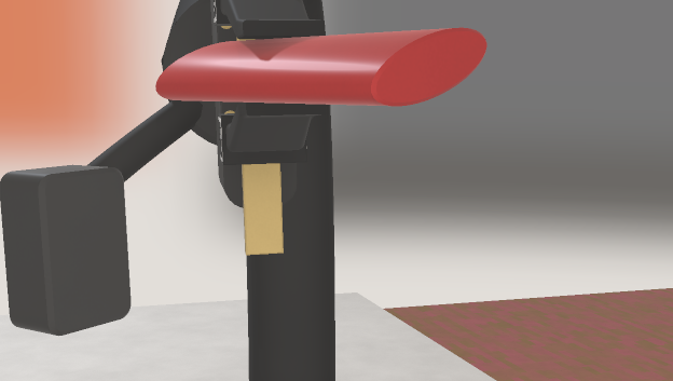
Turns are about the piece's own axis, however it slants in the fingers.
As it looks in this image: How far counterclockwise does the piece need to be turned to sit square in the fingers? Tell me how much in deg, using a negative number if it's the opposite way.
-17
